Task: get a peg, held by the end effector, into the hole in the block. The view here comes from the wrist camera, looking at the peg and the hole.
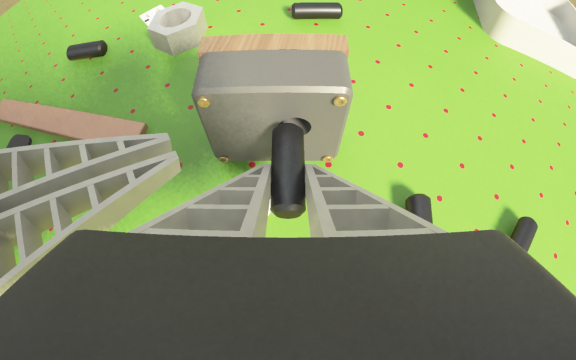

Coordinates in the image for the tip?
[287, 129]
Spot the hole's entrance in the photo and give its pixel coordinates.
[294, 127]
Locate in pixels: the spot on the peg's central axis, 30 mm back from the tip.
[288, 192]
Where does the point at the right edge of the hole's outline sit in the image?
[311, 127]
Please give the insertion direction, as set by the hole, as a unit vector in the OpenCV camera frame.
[0.00, -0.90, 0.43]
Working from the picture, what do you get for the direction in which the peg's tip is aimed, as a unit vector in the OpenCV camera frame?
[0.00, -0.90, 0.43]
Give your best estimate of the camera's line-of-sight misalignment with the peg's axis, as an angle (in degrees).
55°
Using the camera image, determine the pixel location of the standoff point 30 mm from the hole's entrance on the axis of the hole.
[295, 189]
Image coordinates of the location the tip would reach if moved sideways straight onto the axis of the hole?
[294, 131]
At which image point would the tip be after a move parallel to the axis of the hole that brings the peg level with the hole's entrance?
[287, 125]
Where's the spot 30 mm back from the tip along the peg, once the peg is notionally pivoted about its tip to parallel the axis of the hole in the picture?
[287, 192]
